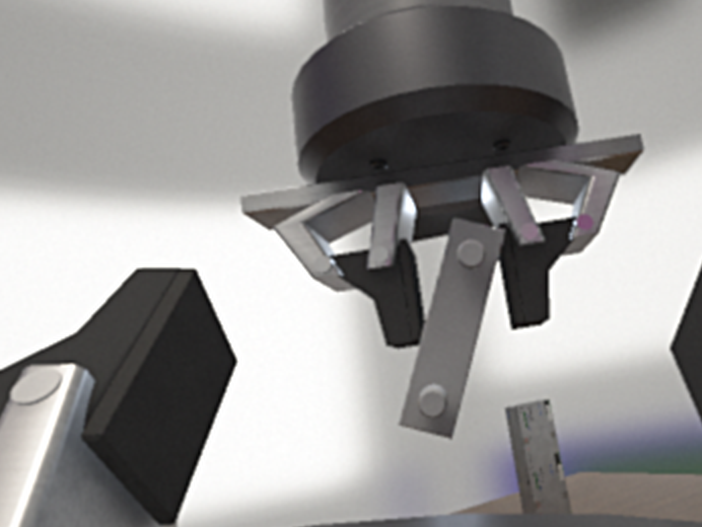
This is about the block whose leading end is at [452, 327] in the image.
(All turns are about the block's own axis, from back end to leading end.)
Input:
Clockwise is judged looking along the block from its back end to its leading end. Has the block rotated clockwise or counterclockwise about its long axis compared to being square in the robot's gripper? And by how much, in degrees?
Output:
24° counterclockwise
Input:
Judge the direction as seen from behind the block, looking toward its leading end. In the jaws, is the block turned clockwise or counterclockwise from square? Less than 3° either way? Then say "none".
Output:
counterclockwise
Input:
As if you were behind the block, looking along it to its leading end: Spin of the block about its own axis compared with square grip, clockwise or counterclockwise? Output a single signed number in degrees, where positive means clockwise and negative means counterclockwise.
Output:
-24
